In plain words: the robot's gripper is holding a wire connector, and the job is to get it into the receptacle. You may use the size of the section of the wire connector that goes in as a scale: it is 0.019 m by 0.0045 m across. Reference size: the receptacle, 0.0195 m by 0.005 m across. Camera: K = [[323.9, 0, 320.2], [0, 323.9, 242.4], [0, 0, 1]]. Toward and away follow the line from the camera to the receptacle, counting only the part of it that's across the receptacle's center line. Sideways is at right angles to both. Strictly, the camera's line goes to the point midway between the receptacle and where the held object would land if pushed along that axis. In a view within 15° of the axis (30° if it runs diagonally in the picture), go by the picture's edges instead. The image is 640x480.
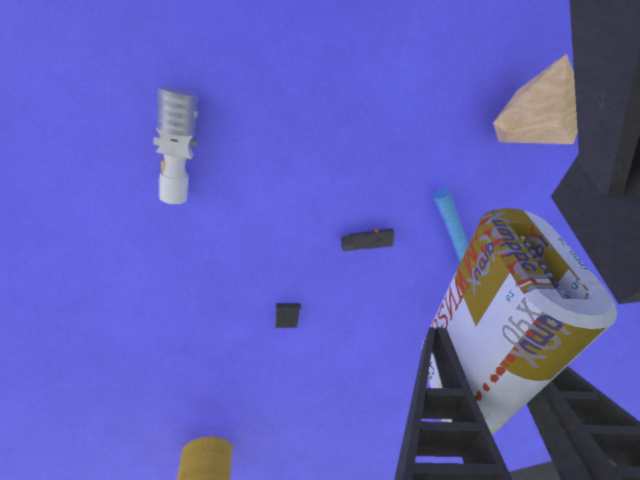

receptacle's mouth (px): (545, 256)
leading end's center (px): (595, 243)
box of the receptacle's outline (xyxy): [507, 222, 593, 299]
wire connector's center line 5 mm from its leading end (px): (616, 223)
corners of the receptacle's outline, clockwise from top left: (507, 222), (532, 223), (593, 299), (562, 298)
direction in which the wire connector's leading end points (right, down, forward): [0.14, 0.55, 0.82]
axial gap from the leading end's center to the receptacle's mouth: 8 mm
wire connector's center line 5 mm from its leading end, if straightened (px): (617, 216)
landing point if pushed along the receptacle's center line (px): (564, 282)

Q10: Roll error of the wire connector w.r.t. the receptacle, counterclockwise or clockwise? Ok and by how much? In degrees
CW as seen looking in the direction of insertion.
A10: 3 degrees counterclockwise

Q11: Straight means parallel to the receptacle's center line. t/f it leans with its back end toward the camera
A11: true

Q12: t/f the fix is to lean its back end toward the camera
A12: false

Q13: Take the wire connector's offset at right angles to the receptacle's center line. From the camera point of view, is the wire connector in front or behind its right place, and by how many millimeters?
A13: In front, 4 mm
